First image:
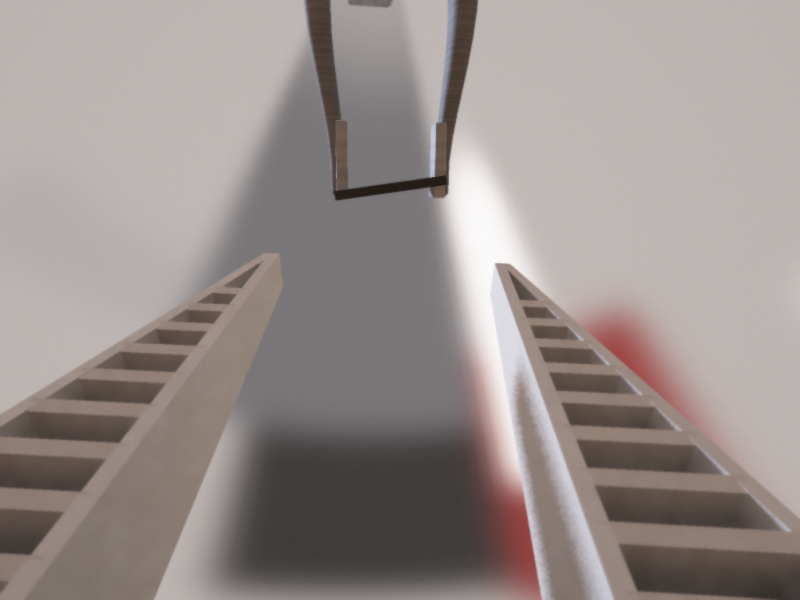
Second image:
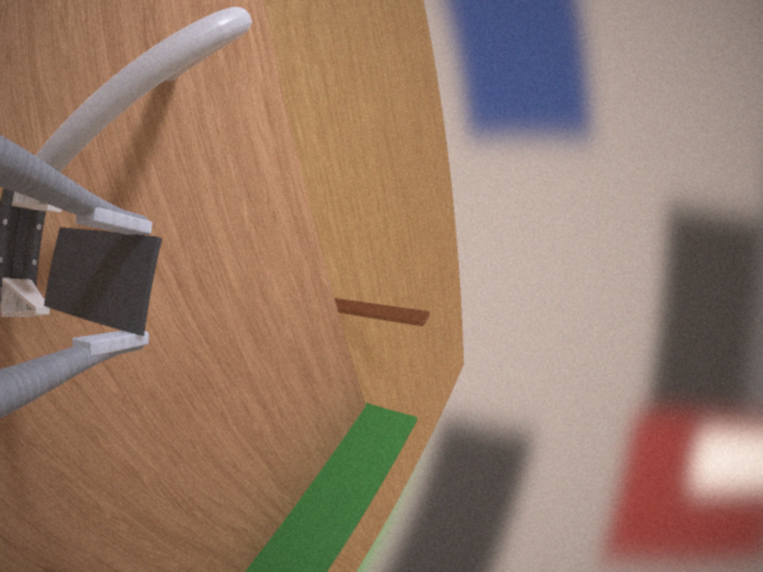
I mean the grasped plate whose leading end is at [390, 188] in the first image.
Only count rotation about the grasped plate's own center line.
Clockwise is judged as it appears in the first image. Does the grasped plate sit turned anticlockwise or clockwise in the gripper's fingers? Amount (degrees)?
8.2° anticlockwise

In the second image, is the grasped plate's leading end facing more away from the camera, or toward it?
away

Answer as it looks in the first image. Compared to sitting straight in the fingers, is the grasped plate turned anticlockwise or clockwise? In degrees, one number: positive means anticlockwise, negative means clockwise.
8.2

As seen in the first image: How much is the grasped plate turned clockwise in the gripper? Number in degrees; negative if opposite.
-8.2
